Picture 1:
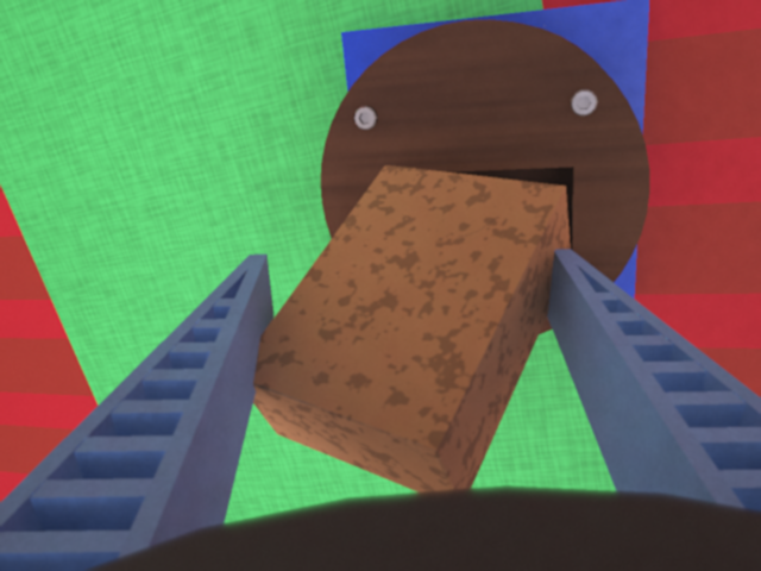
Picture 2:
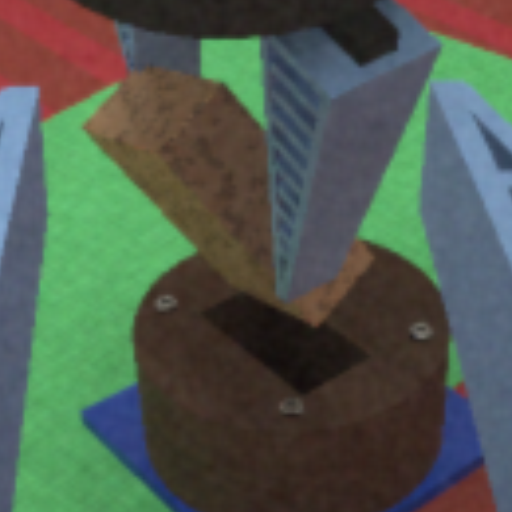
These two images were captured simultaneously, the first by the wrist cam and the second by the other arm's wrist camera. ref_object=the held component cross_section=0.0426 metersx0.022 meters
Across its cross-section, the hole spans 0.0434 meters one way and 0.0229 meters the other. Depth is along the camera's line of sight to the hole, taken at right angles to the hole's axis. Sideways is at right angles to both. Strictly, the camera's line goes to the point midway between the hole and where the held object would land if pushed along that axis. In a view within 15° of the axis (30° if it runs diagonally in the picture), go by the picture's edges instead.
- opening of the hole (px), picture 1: (485,214)
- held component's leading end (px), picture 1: (477,211)
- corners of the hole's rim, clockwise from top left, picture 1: (400,174), (573,166), (572,256), (407,257)
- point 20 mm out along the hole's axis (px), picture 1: (474,237)
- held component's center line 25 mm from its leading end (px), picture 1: (430,291)
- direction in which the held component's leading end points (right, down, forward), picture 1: [0.47, -0.73, 0.50]
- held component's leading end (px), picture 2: (299,272)
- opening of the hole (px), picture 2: (283,334)
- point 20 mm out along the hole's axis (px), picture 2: (281,272)
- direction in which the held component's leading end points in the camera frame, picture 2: [0.61, 0.66, 0.43]
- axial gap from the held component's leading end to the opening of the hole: 1.8 cm
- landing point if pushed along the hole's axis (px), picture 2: (300,326)
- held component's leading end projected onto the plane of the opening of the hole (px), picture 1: (486,193)

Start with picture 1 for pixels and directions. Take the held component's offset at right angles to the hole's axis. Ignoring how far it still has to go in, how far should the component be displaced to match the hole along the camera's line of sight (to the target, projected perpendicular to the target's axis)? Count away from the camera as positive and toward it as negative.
+5 mm

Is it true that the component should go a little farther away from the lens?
Yes

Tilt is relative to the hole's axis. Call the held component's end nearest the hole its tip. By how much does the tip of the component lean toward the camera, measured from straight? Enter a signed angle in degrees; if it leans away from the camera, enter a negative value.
33°

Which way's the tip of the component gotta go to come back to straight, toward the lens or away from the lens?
Away

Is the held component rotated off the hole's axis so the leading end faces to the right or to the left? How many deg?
3 degrees right

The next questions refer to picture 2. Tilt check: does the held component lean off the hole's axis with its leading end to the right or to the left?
right

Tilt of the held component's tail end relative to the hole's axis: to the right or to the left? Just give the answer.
left
